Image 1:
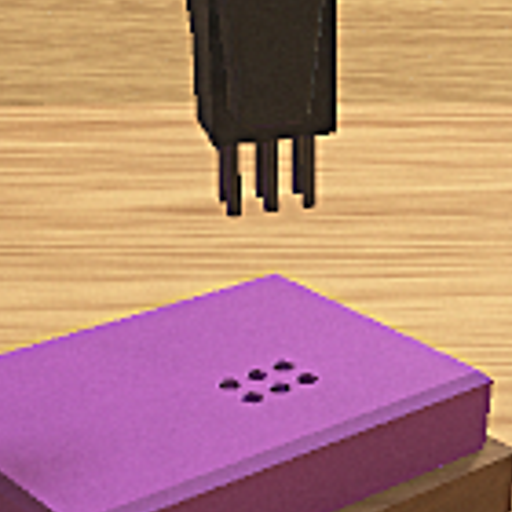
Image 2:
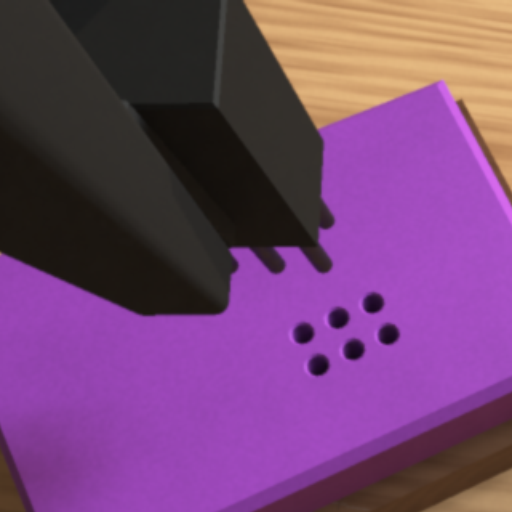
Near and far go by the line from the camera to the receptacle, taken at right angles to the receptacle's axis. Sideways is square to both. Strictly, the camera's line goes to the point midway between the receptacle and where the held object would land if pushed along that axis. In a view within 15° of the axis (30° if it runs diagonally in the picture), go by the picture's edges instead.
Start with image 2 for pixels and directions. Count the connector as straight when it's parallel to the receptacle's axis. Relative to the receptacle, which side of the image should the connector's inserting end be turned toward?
Left
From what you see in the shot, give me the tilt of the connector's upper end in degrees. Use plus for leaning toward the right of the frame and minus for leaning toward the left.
-5°
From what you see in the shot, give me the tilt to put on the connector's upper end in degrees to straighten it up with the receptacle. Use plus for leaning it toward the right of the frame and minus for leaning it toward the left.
5°
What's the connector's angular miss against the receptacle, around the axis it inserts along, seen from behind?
27 degrees clockwise
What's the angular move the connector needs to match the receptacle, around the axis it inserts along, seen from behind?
27 degrees counterclockwise
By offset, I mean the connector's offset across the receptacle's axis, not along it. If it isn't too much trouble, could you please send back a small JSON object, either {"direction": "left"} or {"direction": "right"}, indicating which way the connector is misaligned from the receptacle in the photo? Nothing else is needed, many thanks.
{"direction": "left"}
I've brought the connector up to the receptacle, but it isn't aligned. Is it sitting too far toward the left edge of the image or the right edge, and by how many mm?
The left edge, 1.7 mm
